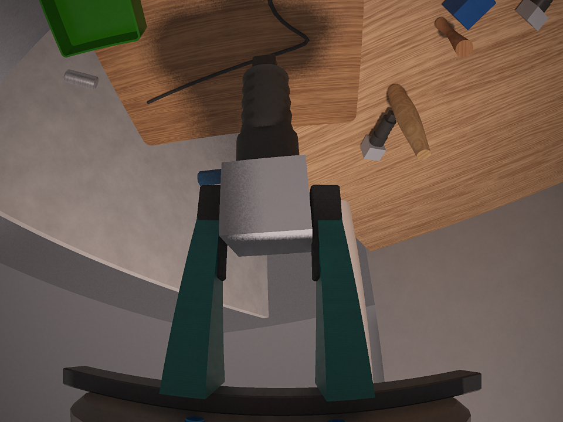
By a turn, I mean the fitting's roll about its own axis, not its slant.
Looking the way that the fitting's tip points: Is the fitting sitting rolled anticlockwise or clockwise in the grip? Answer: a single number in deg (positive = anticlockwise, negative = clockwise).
5
